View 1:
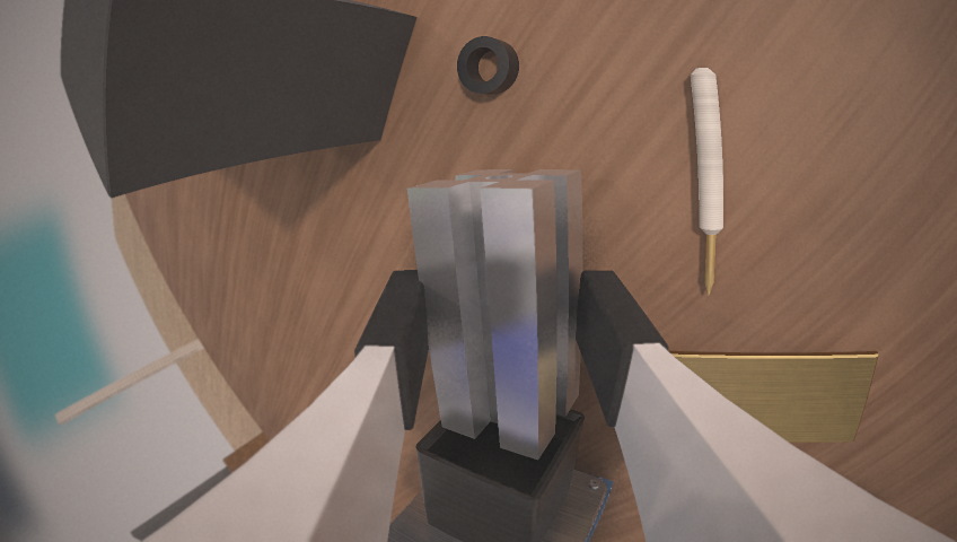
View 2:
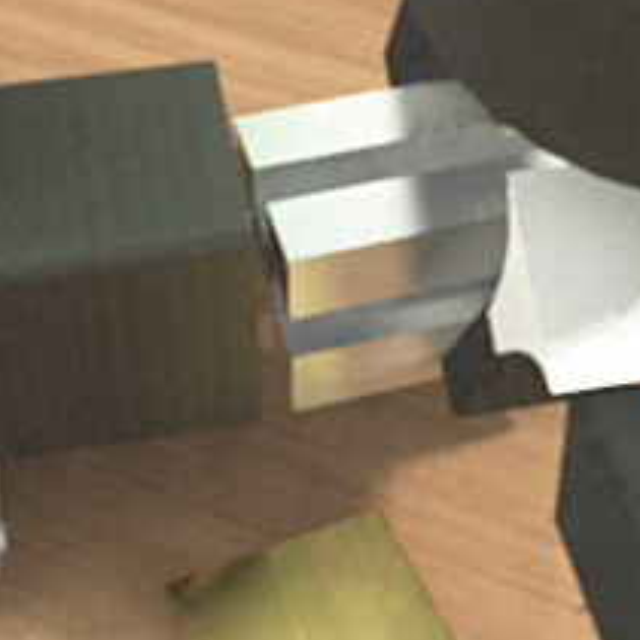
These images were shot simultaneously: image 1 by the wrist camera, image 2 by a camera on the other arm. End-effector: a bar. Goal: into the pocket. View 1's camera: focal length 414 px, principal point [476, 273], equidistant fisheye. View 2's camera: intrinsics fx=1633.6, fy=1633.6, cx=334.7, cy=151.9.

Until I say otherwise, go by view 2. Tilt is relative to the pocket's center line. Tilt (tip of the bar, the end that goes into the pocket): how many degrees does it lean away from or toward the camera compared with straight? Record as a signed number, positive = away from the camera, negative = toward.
-3°

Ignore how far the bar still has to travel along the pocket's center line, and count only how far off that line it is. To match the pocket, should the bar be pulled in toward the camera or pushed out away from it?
Pulled in

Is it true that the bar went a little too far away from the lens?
Yes

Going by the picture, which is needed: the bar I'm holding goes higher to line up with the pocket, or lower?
higher

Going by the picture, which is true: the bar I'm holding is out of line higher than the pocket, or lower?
lower

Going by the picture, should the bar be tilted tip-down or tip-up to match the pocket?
tip-up

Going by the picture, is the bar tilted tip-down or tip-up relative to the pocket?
tip-down
